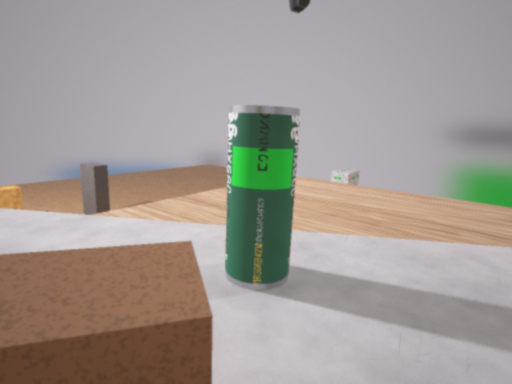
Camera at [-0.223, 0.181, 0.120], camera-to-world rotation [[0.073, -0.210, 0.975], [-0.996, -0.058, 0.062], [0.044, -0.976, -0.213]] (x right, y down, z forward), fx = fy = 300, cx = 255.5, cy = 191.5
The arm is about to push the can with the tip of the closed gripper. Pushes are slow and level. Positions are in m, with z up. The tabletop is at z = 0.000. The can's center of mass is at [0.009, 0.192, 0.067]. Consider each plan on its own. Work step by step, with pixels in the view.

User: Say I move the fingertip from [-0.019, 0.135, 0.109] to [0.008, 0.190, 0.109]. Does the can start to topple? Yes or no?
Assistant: Center of mass: [260, 195]
Path: [346, 147] to [264, 141]
The push is 0.109 m up, and the edge of the base is 0.026 m past the center of mass.
Tipping takes table friction over about 0.2, and most tables have more.
Answer: Yes

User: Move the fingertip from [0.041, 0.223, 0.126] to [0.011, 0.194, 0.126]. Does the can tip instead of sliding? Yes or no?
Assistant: Center of mass: [260, 195]
Path: [230, 118] to [261, 119]
The push is 0.126 m up, and the edge of the base is 0.026 m past the center of mass.
Tipping takes table friction over about 0.2, and most tables have more.
Answer: Yes
